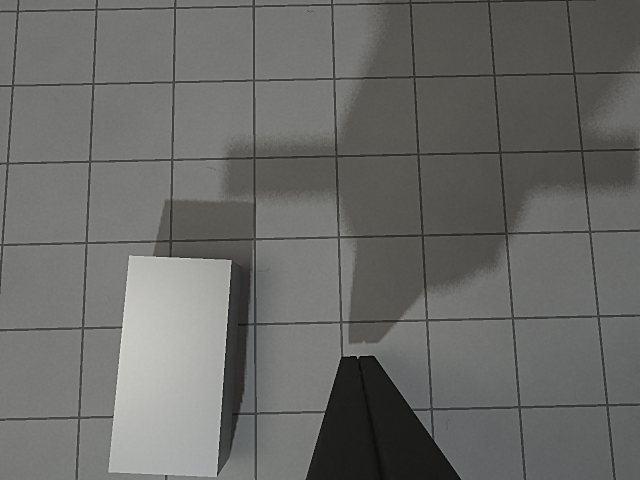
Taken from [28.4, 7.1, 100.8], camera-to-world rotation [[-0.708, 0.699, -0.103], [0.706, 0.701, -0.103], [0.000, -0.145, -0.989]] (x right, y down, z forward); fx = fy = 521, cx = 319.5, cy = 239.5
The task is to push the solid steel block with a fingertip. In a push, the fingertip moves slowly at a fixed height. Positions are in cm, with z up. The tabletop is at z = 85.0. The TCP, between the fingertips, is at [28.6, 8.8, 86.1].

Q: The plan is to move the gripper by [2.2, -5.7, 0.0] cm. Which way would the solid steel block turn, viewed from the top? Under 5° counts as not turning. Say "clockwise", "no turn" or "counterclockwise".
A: counterclockwise
